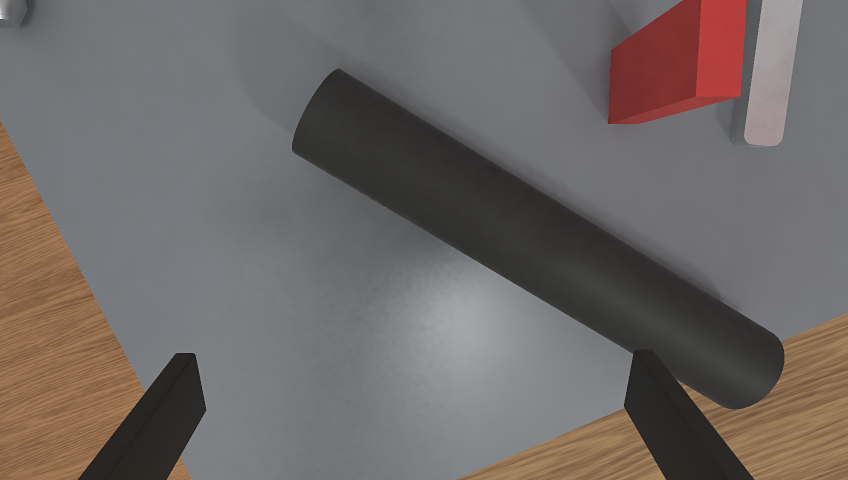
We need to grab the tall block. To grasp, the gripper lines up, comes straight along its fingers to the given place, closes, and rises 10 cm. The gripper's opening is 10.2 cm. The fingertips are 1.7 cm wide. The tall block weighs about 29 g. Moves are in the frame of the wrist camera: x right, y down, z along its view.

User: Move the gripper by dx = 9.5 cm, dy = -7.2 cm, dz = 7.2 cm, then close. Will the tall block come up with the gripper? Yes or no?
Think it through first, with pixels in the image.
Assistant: Open fingertips: (533, 140) and (795, 140)
Their height above the table: 3.6 cm
Way in: clear.
Between the pads: nothing. They close 0.2 cm to the side of it.
Answer: No

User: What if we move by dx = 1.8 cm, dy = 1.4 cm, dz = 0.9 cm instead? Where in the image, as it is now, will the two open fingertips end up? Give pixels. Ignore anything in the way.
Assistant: (290, 426) and (683, 422)

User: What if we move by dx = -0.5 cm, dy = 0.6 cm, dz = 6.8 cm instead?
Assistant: (269, 345) and (539, 343)

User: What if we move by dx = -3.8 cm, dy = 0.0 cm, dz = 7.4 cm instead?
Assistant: (190, 326) and (453, 324)

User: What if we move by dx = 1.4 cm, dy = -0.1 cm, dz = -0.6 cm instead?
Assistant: (251, 383) and (698, 379)

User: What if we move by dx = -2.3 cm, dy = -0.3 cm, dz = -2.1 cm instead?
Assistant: (37, 395) and (555, 390)

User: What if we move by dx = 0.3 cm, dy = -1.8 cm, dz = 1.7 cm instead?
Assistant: (241, 296) and (612, 294)

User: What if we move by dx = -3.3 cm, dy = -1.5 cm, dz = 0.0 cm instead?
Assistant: (64, 318) and (490, 315)
